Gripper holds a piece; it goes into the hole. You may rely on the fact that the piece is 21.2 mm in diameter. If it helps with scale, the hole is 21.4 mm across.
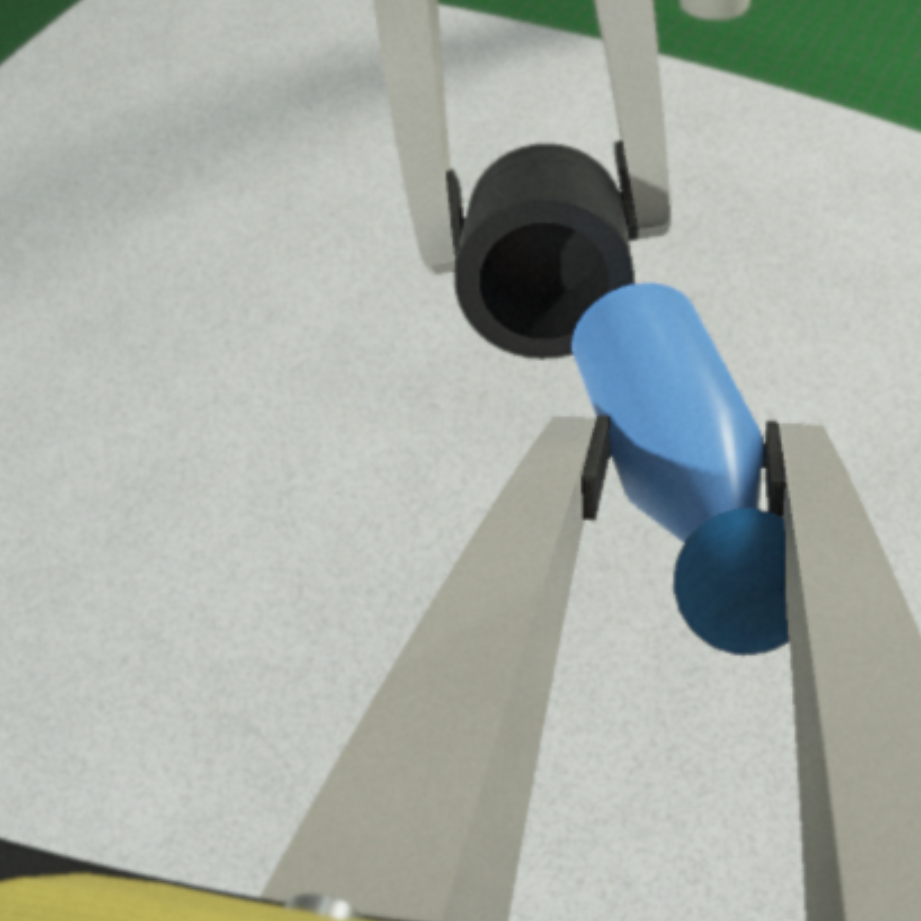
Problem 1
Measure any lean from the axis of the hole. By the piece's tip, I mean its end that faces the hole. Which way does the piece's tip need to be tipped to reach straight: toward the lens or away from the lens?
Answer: Away from the lens, by 11°.
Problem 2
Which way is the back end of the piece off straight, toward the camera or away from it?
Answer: Away from the camera, by 11°.
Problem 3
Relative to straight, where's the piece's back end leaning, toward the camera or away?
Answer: It's leaning away from the camera.
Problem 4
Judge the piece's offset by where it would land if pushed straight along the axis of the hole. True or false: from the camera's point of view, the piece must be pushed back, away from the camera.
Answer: False
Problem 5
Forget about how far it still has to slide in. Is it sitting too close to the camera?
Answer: No
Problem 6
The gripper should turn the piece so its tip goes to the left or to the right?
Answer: So the tip goes to the right.
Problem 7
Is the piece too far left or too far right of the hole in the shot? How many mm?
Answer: Right, 14.2 mm
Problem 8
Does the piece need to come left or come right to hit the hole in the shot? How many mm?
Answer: Left, 14.2 mm
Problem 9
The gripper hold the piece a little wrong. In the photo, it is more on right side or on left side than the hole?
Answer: Right side
